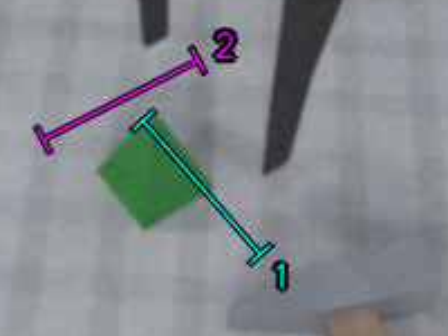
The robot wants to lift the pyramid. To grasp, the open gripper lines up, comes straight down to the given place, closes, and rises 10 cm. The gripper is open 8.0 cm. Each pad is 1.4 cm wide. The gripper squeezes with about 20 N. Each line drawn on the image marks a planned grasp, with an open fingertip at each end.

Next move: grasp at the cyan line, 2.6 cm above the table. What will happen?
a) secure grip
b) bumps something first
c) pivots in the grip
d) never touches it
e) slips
a
